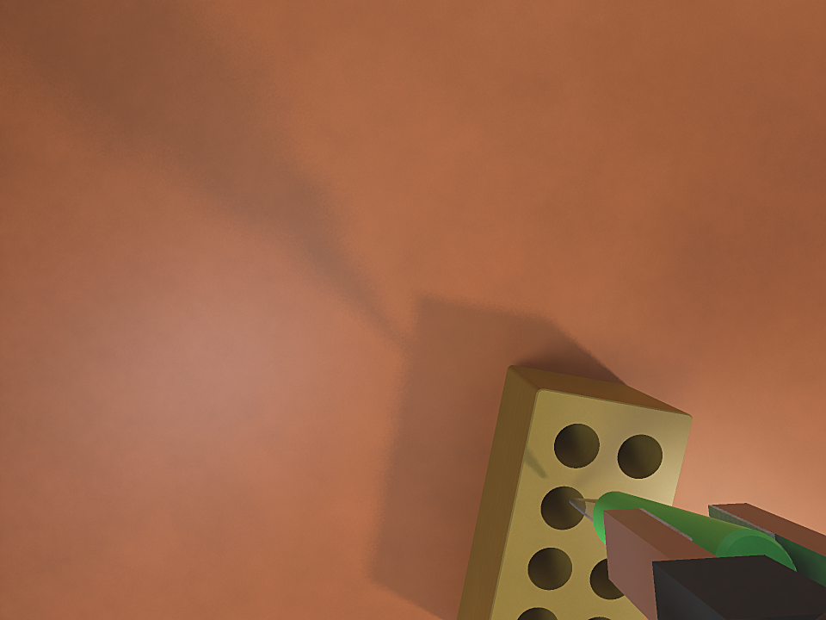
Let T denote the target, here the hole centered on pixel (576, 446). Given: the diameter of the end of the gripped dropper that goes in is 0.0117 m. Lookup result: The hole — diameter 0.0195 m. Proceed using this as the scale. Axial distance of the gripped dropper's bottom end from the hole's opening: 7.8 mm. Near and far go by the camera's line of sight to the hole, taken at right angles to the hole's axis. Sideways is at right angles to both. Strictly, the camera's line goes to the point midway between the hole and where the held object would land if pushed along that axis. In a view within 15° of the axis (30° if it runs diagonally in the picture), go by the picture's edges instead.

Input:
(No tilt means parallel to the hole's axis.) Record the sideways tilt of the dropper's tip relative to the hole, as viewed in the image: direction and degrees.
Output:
Left, 15°
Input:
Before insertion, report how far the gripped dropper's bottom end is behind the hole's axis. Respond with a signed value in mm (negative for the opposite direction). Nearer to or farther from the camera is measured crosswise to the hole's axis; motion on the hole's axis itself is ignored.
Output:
11.3
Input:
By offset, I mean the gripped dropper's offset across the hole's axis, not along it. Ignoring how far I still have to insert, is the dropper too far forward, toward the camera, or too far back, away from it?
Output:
It's too far back.
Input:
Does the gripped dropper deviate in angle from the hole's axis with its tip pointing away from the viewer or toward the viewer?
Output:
away
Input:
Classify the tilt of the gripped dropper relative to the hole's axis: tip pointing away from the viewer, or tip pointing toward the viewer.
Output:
away
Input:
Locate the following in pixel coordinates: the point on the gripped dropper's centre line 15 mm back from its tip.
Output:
(590, 508)
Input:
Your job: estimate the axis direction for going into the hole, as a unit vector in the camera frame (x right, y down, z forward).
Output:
[-0.02, -0.07, 1.00]
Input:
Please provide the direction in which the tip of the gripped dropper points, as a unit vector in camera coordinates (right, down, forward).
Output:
[-0.05, 0.30, 0.95]
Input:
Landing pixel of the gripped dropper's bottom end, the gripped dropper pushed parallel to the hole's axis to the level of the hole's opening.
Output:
(563, 490)
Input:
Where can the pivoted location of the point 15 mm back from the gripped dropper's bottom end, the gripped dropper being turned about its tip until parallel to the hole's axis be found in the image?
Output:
(590, 524)
